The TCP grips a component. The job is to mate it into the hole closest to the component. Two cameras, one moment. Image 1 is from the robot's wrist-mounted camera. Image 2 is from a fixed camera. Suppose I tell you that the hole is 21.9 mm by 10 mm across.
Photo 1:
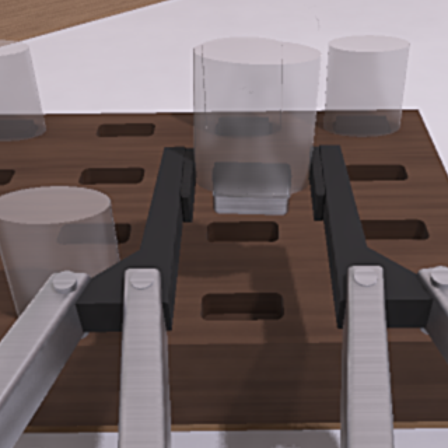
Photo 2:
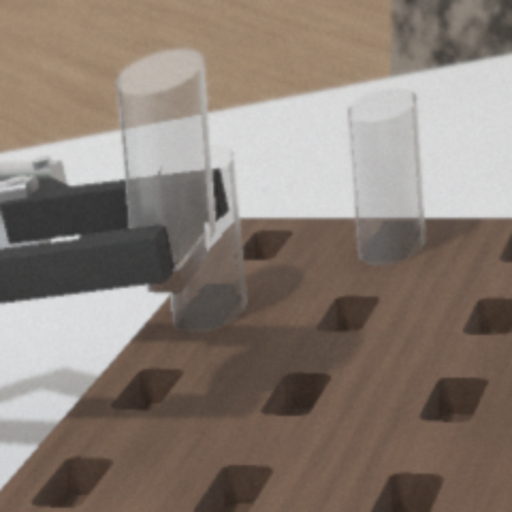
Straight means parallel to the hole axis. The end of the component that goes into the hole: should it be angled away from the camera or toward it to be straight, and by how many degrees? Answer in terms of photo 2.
Toward the camera, 3.3°
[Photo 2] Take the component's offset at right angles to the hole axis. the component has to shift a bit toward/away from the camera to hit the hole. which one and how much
away, 6 mm
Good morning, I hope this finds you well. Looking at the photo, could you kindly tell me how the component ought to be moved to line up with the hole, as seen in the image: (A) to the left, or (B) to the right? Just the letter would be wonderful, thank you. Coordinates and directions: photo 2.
A
